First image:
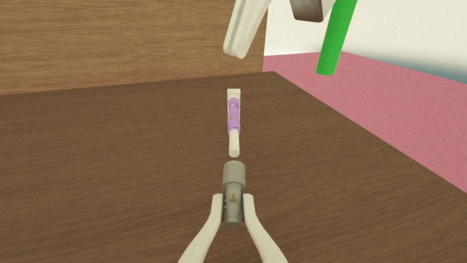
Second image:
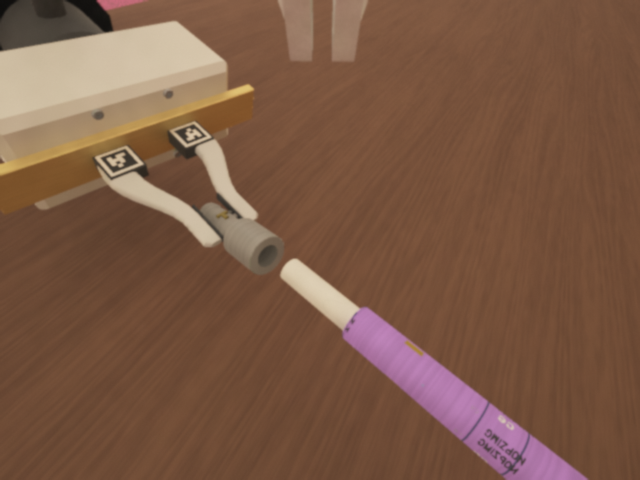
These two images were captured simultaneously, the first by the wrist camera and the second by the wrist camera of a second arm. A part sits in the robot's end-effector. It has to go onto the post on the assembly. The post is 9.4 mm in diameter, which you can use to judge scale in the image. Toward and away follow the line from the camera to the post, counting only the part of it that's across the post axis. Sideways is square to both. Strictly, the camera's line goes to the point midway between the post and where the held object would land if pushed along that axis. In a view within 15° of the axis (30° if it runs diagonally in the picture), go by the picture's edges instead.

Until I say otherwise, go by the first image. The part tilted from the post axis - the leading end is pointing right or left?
right

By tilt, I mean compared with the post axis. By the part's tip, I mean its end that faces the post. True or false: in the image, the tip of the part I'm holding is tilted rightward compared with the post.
True

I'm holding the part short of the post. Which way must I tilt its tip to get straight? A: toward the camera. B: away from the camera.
B

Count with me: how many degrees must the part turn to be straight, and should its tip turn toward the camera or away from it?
9 degrees, away from the camera.

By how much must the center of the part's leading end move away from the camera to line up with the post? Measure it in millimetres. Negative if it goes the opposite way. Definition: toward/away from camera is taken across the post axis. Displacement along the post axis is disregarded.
-3.3

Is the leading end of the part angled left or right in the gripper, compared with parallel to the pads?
right

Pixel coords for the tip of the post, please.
(234, 153)

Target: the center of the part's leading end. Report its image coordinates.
(234, 166)

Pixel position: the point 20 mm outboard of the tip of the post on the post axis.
(234, 170)

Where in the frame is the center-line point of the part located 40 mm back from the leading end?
(232, 215)

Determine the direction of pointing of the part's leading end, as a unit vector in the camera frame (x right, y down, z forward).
[0.03, -0.69, 0.72]

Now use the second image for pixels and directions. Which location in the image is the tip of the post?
(289, 269)

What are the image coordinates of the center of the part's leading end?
(267, 256)

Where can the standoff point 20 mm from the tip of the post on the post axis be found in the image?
(256, 241)

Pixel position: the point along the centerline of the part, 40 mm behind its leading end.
(215, 217)

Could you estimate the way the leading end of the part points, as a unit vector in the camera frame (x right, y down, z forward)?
[0.70, 0.43, -0.57]

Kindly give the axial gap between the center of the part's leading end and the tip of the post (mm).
13.1 mm

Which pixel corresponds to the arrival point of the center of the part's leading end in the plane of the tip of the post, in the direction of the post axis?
(289, 274)

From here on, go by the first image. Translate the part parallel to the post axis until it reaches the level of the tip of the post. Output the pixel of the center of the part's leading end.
(234, 156)

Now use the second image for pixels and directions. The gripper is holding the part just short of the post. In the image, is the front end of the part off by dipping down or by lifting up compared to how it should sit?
up

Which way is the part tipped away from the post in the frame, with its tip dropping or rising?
rising
